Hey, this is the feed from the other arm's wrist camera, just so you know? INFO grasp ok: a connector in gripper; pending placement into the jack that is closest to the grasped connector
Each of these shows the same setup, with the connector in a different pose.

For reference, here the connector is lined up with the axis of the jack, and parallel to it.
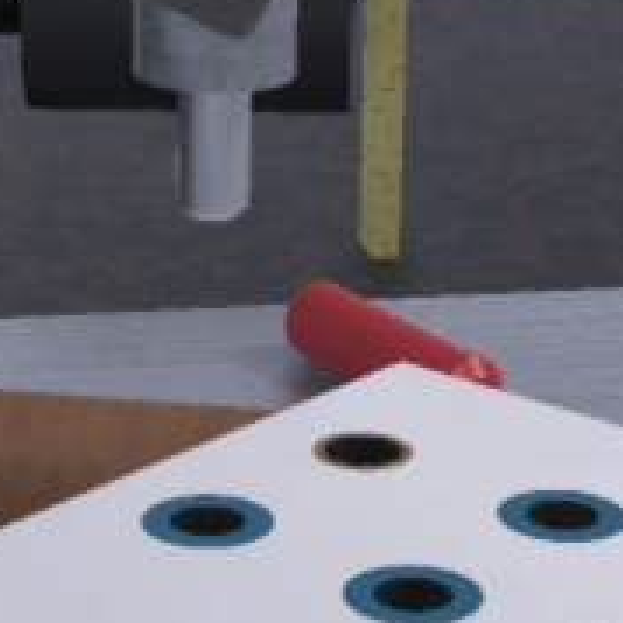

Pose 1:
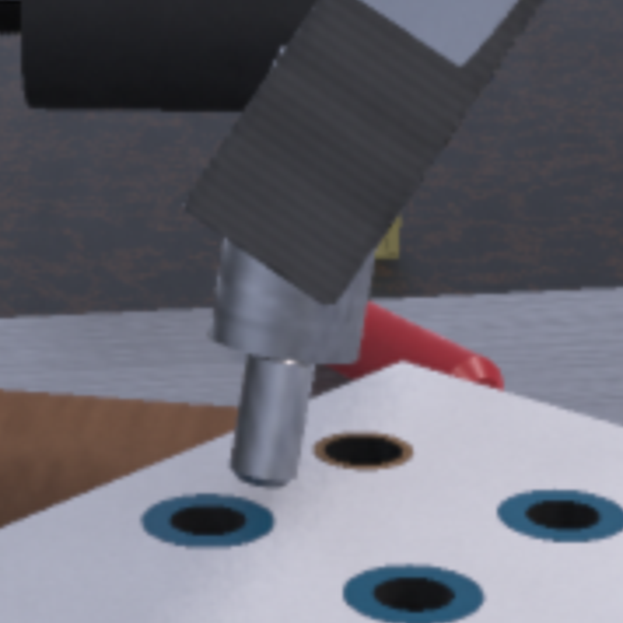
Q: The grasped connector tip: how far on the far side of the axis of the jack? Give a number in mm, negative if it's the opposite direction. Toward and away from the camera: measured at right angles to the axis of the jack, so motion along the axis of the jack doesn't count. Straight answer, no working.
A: +4.7

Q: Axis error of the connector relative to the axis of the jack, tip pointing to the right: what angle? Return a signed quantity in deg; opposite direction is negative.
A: -8

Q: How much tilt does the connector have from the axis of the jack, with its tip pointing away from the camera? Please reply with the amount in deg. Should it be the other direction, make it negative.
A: -10

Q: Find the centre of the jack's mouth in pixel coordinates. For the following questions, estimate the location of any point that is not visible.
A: (208, 520)

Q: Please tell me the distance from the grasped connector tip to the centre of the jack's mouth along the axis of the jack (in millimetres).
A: 1.4

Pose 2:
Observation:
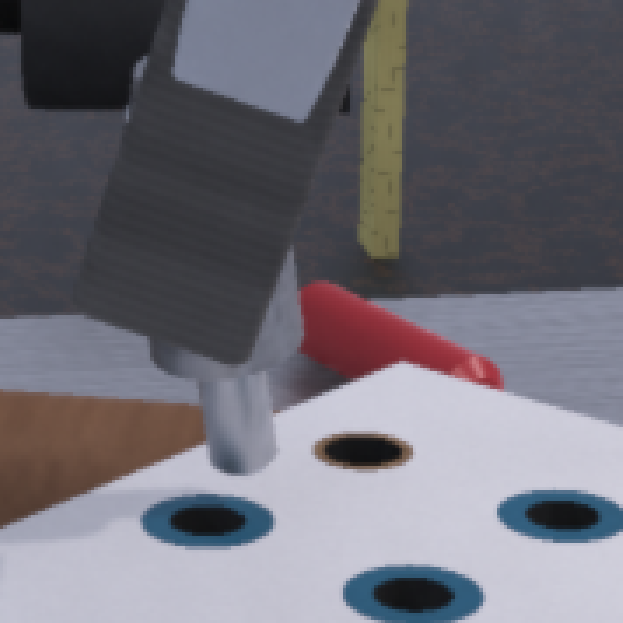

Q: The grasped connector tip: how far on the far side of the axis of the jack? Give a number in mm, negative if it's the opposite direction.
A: +4.3

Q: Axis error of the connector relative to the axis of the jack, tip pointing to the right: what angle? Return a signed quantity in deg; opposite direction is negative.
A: +8

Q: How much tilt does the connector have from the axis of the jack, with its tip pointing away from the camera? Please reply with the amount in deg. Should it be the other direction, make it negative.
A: +9

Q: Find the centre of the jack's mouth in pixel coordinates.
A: (208, 520)

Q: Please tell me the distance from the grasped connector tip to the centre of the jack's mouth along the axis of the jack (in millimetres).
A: 3.1
